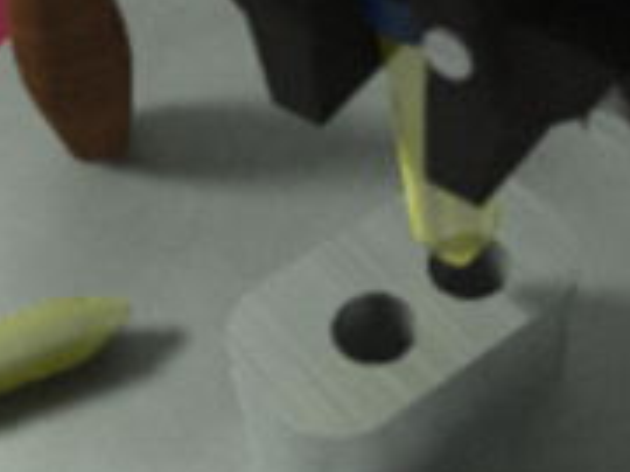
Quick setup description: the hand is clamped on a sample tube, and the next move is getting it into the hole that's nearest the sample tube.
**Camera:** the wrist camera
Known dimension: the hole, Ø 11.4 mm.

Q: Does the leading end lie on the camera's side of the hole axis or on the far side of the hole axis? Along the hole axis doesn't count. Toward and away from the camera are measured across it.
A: Camera's side
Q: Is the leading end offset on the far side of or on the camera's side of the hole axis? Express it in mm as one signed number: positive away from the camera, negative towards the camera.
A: -4
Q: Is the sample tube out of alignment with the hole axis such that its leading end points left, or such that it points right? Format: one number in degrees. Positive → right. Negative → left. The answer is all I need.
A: 3.9
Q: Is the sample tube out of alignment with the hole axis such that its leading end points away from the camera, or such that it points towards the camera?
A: Away
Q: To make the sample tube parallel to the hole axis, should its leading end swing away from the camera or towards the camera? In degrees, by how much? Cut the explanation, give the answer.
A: Towards, 7.1°
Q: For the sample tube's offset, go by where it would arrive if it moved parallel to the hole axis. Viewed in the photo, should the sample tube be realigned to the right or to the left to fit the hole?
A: Right
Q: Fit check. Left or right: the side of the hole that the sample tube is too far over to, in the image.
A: Left
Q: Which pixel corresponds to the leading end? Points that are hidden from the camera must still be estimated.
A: (460, 257)
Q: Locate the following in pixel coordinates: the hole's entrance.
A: (469, 265)
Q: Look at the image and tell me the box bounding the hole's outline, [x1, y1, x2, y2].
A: [426, 231, 511, 300]
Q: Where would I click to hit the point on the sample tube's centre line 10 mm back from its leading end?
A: (455, 215)
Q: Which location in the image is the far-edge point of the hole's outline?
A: (470, 232)
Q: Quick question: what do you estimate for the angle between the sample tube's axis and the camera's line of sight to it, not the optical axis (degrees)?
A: 30.2°
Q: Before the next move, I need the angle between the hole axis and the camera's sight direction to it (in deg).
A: 36.6°
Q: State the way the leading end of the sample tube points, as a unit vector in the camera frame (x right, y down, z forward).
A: [0.07, 0.41, 0.91]
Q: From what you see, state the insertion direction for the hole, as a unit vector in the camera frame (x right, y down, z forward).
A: [0.00, 0.52, 0.85]
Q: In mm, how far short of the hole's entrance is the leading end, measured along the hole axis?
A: 7 mm
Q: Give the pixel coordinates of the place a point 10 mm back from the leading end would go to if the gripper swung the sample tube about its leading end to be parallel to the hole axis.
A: (461, 207)
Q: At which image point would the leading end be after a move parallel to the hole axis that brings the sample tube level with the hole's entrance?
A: (459, 288)
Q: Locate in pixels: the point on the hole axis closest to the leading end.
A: (470, 234)
